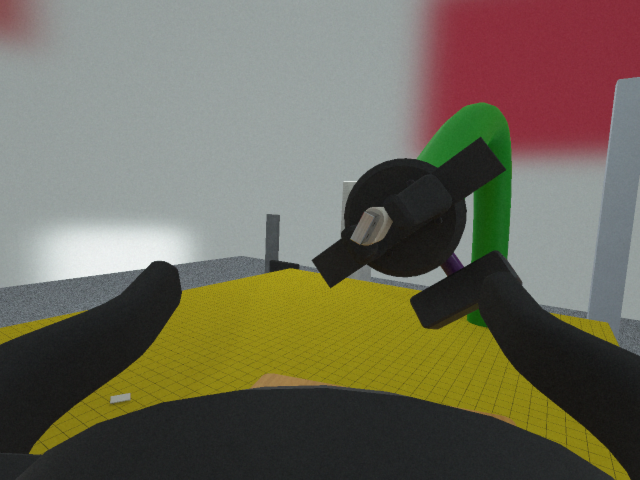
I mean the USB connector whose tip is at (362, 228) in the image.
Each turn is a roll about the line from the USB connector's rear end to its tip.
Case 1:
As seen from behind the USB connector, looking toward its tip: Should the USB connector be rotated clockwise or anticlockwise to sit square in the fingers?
anticlockwise
